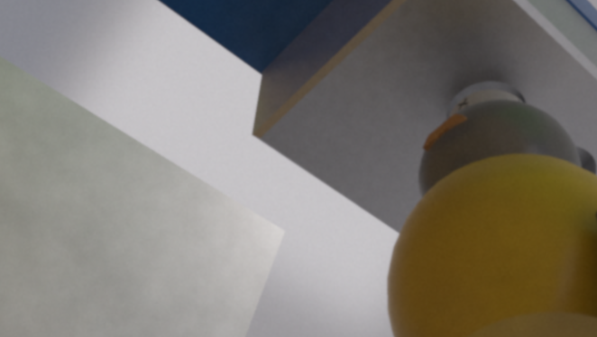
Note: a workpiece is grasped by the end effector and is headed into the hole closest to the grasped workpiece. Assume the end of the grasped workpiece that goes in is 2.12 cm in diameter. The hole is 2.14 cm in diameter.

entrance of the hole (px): [486, 115]
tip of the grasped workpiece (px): [487, 122]
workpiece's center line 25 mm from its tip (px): [499, 183]
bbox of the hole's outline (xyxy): [446, 81, 527, 146]
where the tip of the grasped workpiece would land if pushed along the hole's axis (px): [484, 108]
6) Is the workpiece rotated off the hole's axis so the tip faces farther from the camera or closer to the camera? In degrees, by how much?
2.7° farther
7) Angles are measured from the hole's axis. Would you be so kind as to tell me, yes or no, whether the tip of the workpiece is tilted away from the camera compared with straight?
Yes
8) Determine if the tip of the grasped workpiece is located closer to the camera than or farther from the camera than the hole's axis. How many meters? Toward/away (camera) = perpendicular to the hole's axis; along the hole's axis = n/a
0.002 m closer
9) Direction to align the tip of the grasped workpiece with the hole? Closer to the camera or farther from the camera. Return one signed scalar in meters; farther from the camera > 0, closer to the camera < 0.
+0.002
